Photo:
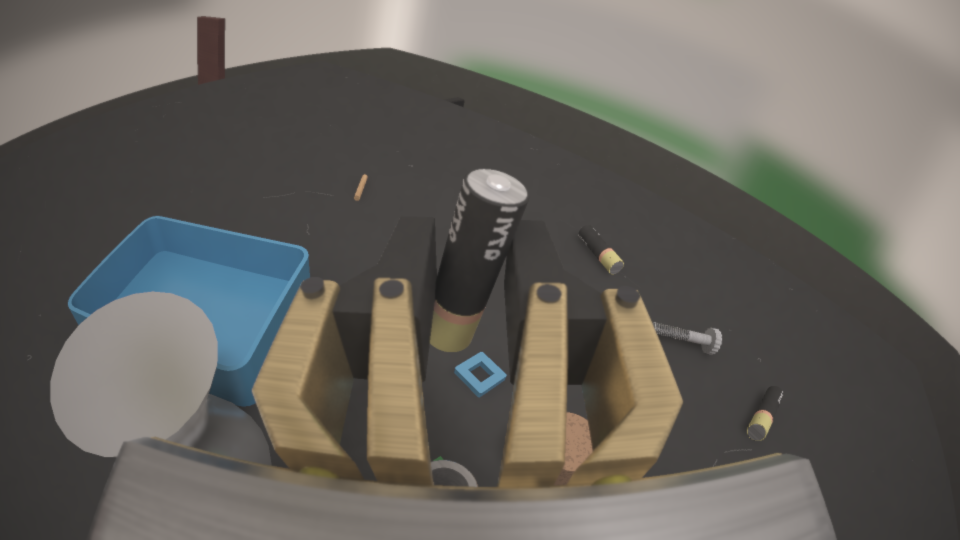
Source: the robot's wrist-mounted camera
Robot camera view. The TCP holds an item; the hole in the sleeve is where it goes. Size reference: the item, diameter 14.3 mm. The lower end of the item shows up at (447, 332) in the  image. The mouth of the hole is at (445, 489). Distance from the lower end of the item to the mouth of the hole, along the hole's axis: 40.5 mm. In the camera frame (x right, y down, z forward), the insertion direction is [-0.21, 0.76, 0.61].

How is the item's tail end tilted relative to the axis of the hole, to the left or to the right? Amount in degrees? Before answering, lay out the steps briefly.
Tip at (447, 332)
50 mm back along its center line: (497, 185)
If it were straight, that would be at (484, 175)
The difference has a component of 15.5 px to the right
At about 4.74 px/mm, that's 15.5 / 4.74 = 3.3 mm
Its tail end leans asin(3.3 / 50) = 4° that way, so its tip points to the left
Answer: right, 4°

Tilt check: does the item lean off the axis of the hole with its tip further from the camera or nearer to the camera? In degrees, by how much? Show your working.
Tip at (447, 332)
50 mm back along its center line: (497, 185)
If it were straight, that would be at (484, 175)
The difference has a component of 5.4 px nearer to the camera
At about 2.02 px/mm, that's 5.4 / 2.02 = 2.7 mm
Its tail end leans asin(2.7 / 50) = 3° that way, so its tip points further from the camera
Answer: further, 3°

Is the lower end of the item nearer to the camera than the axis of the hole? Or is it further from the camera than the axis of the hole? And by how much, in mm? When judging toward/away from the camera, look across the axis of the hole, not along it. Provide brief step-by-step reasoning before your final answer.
Tip at (447, 332), hole at (445, 489)
Gap along the axis ≈ 40.5 mm
Pushed straight in, it lands at (431, 405)
Its miss has a component of 76.8 px further from the camera
Scale that way ≈ 2.55 px/mm
Offset = 76.8 / 2.55 = 30.1 mm
Answer: further, 30.1 mm
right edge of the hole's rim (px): (469, 495)
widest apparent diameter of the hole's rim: 49 px
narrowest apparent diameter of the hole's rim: 44 px
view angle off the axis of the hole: 21°
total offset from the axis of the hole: 32.6 mm
